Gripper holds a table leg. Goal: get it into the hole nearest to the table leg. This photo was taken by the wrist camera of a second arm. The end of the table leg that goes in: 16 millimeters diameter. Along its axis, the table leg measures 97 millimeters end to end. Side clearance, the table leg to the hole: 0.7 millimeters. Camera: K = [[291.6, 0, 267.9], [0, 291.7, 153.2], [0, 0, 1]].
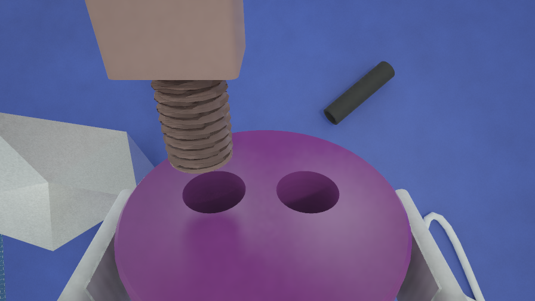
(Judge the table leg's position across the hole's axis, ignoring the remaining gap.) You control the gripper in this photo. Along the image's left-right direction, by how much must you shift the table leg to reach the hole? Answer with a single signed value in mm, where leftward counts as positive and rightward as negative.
-1.9 mm
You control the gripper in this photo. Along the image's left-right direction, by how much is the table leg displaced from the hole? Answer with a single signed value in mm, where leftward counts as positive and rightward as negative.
+1.9 mm
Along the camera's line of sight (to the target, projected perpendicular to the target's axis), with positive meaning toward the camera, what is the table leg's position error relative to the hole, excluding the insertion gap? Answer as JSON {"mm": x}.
{"mm": 1.2}
